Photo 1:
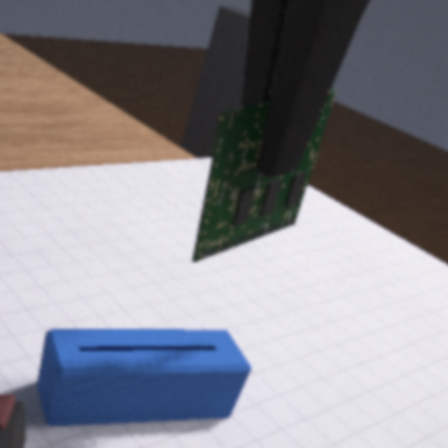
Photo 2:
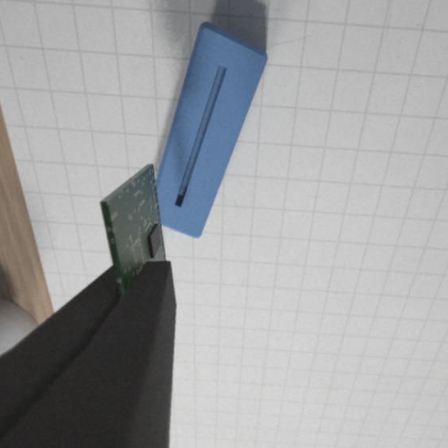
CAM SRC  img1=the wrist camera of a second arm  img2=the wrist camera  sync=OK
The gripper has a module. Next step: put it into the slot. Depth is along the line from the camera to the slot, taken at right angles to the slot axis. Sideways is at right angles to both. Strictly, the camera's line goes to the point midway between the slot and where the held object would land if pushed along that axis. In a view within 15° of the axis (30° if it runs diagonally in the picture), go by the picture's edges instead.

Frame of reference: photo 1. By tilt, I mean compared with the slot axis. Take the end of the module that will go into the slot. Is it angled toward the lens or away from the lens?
Away from the lens

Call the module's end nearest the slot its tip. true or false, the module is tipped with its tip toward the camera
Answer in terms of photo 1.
false

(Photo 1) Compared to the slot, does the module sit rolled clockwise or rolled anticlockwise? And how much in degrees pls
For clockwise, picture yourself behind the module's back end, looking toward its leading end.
24° anticlockwise

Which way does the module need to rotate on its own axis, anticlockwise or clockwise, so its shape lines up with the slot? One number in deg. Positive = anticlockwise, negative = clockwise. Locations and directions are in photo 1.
-24

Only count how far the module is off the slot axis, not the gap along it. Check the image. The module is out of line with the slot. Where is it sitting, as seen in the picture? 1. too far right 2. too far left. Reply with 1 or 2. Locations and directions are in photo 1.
1

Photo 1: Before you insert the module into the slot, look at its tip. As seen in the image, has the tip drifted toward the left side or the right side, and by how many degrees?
The right side, 6 degrees

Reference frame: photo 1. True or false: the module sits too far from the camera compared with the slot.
True

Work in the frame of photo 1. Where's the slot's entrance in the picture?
(149, 348)

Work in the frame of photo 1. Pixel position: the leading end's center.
(246, 242)

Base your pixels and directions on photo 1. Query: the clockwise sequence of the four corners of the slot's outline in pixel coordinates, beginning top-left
(77, 346), (214, 345), (217, 350), (79, 351)

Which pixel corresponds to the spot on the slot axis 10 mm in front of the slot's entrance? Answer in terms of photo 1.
(156, 327)

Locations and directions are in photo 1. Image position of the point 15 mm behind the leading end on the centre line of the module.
(256, 202)

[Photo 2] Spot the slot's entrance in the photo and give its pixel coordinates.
(198, 143)

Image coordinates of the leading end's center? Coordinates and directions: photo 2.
(162, 249)

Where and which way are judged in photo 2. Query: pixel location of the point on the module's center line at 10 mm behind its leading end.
(157, 260)

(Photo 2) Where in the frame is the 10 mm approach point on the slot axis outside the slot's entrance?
(194, 148)

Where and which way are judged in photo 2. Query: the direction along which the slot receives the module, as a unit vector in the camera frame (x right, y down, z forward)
[0.03, -0.55, 0.83]

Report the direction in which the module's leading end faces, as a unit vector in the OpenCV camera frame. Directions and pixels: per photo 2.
[-0.03, -0.47, 0.88]

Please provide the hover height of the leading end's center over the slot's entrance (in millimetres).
45.8

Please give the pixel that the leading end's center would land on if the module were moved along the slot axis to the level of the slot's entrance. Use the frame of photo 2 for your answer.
(184, 204)

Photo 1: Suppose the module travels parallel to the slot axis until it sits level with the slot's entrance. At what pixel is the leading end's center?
(208, 343)

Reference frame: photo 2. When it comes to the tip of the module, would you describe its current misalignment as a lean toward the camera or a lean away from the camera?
Away

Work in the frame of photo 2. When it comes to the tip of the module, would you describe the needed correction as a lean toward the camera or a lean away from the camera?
Toward
